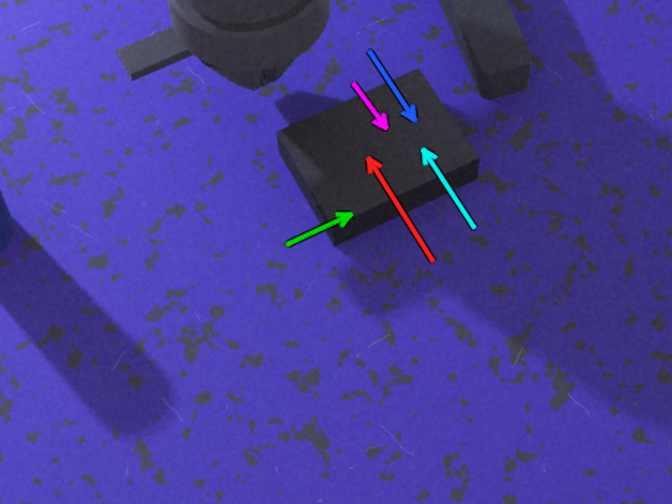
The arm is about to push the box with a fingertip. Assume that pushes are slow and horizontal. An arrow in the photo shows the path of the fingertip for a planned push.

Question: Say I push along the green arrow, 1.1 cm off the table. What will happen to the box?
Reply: It slides, and turns counterclockwise by about 15° (seen from above).
